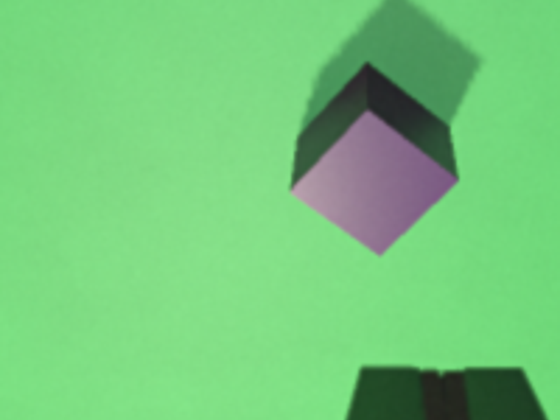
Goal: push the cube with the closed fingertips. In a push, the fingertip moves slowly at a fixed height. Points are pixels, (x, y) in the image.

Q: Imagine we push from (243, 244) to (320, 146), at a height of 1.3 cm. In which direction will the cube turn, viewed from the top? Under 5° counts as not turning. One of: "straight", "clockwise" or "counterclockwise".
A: clockwise
